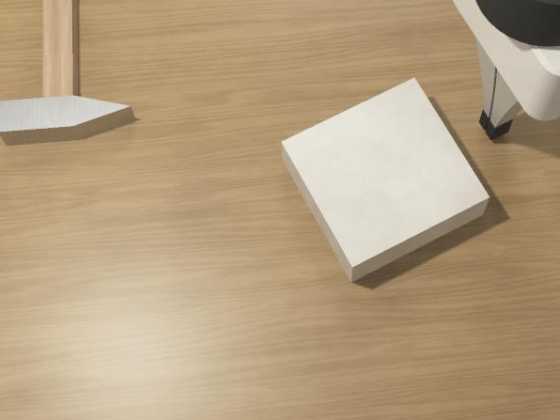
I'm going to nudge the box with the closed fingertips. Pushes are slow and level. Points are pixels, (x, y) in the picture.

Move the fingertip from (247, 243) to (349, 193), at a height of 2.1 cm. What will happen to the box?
It slides along with almost no turn.
